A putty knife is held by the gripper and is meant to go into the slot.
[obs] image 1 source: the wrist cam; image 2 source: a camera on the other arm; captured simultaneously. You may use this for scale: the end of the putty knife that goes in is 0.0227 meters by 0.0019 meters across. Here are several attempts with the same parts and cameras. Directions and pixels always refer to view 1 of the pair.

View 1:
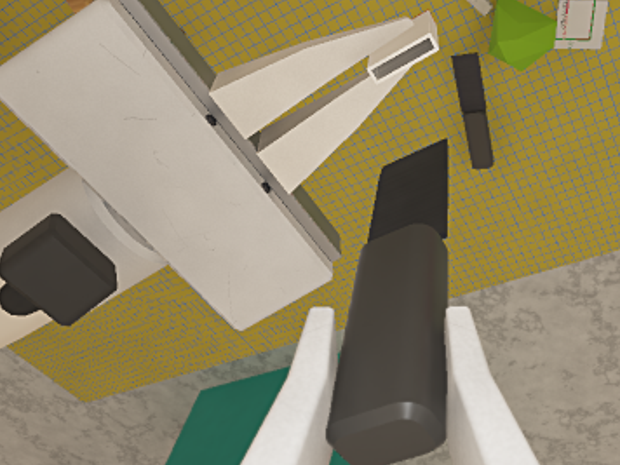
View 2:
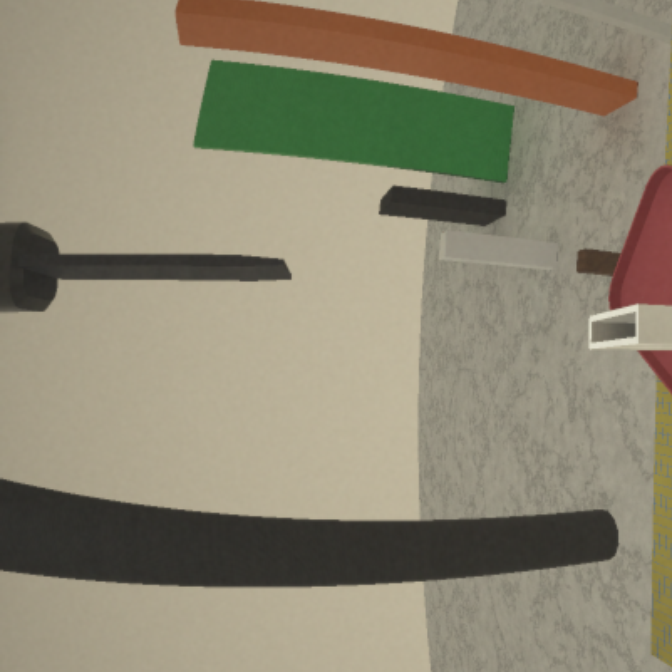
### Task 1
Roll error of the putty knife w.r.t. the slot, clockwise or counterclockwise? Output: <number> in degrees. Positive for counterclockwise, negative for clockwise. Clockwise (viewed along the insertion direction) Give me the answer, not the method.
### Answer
-2

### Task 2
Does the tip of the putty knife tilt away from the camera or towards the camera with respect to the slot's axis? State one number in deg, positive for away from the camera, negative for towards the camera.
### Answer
-2

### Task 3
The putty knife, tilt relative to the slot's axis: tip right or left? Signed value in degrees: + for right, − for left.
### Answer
3
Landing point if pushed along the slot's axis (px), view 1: (414, 81)

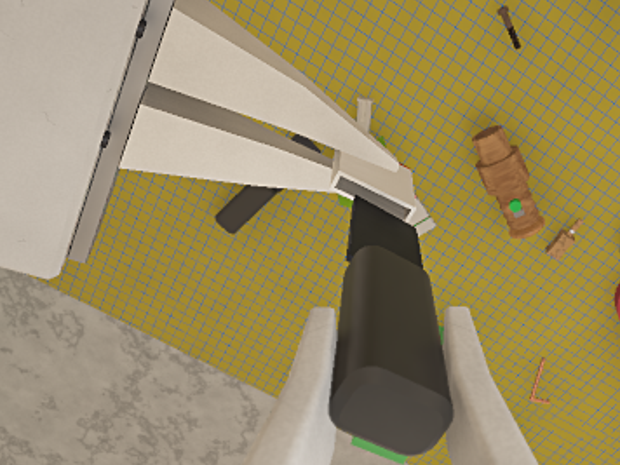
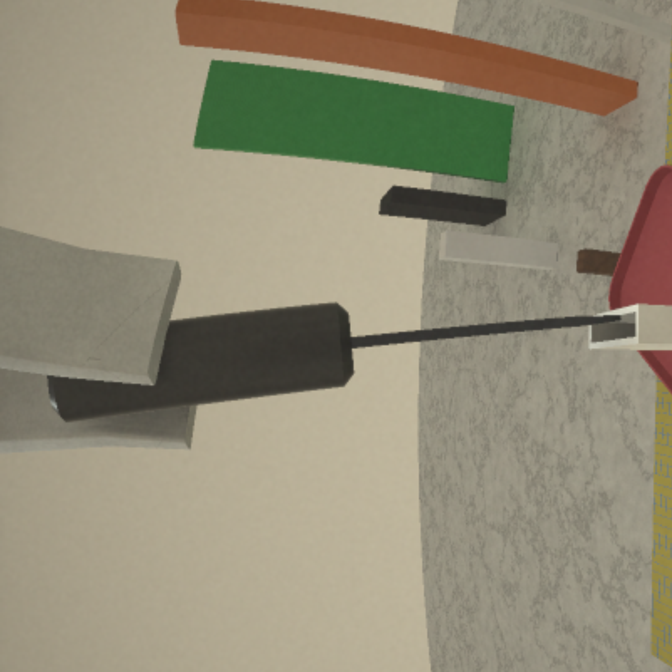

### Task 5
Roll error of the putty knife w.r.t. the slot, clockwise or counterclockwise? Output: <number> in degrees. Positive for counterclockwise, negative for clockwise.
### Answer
-2

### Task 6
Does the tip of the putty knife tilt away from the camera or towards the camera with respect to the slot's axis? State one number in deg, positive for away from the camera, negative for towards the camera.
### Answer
7

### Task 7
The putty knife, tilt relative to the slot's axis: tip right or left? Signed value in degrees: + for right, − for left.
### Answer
0
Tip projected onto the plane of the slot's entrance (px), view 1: (385, 210)

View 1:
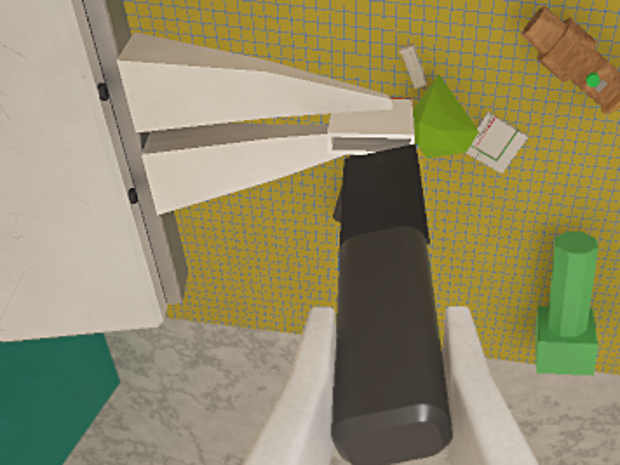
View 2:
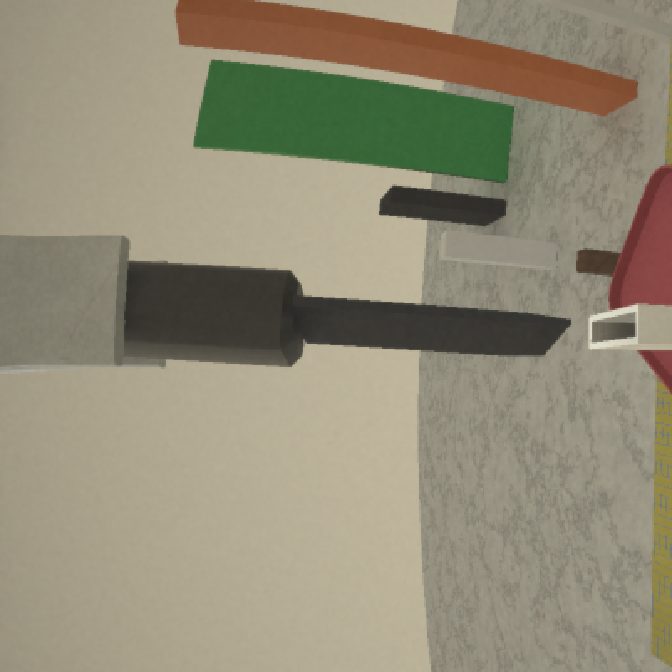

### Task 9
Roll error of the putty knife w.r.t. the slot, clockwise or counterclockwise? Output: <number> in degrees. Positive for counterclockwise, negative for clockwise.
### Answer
13

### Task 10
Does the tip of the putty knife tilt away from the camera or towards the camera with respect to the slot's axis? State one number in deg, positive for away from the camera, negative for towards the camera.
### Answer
-3

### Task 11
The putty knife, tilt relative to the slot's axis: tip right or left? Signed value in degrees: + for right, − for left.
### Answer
-2
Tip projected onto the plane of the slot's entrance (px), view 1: (380, 138)

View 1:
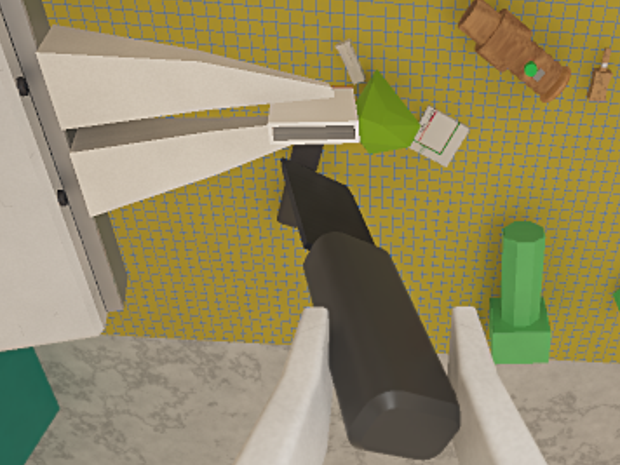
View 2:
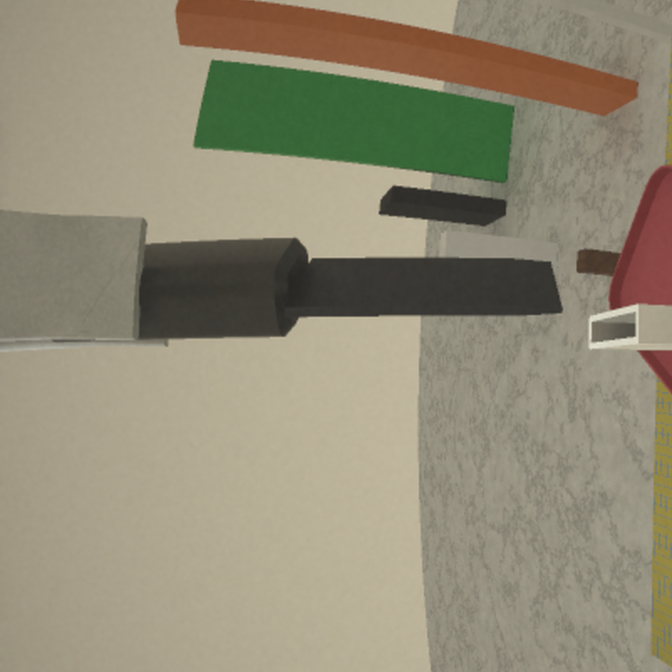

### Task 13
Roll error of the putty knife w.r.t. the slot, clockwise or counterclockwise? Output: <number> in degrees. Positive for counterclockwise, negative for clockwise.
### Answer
-32

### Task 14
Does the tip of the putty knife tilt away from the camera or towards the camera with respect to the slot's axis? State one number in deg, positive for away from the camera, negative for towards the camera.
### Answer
1

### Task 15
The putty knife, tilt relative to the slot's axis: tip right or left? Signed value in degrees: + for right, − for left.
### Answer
-8
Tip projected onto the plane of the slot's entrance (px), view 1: (314, 156)

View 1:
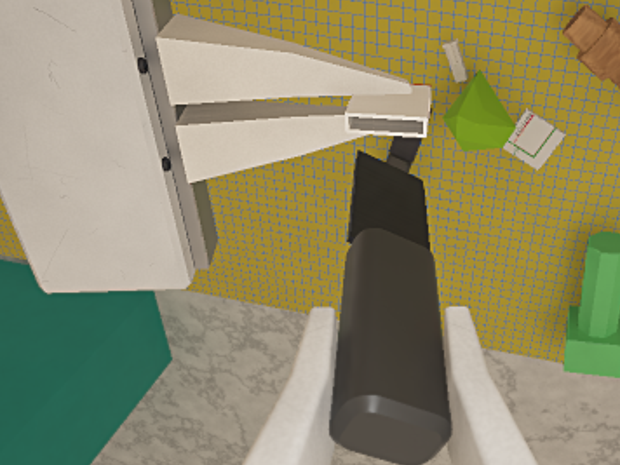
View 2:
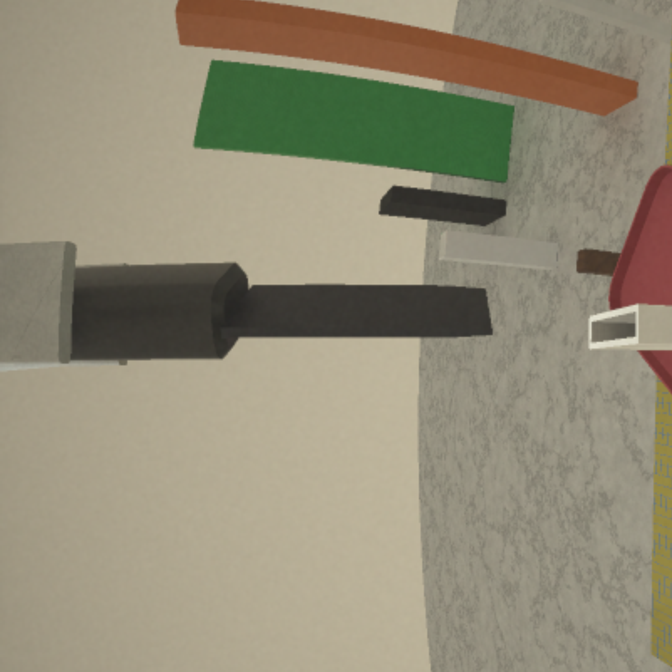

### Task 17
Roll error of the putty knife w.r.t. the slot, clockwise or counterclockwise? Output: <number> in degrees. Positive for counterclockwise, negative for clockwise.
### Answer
-27

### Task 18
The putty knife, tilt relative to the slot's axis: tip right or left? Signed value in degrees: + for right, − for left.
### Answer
-5
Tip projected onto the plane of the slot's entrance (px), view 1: (397, 134)
